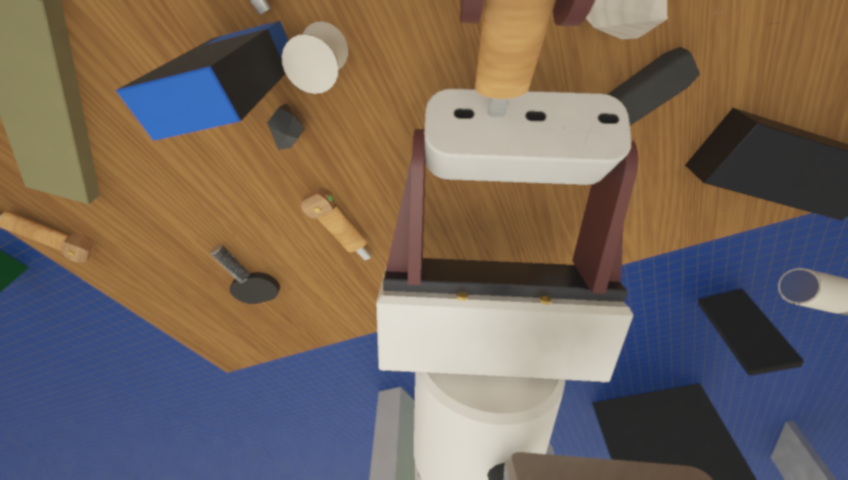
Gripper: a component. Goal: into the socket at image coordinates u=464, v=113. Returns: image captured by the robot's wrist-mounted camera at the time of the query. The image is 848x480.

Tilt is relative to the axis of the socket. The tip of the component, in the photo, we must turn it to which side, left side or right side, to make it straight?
left
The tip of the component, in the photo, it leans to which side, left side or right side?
right
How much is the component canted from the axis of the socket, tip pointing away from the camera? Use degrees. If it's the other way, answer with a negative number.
-1
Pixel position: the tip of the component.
(496, 113)
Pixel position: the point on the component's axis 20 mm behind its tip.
(505, 68)
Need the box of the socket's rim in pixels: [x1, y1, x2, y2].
[454, 108, 473, 118]
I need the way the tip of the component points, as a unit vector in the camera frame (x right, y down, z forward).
[0.06, 0.31, 0.95]
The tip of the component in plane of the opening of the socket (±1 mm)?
yes
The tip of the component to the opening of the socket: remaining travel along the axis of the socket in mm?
0.3 mm
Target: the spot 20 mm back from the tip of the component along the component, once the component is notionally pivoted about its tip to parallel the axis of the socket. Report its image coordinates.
(508, 70)
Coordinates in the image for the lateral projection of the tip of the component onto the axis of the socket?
(464, 113)
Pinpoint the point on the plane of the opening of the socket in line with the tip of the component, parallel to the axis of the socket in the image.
(496, 113)
